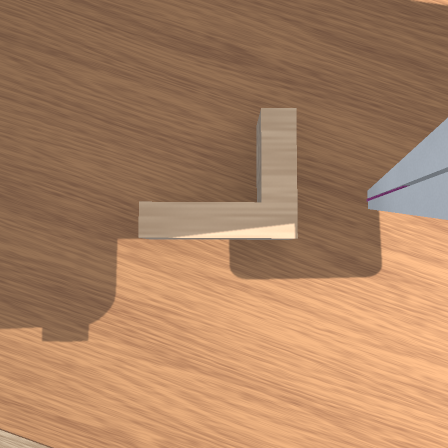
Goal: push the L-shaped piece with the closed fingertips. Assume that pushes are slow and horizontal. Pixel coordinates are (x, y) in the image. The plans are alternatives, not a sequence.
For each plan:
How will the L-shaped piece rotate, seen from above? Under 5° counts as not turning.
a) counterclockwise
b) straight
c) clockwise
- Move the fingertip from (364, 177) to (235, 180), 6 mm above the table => a
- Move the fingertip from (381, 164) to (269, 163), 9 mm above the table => a
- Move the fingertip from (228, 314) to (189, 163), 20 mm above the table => c
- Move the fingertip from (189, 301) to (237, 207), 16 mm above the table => b
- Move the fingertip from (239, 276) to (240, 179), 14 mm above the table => b
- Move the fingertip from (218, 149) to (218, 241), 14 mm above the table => a
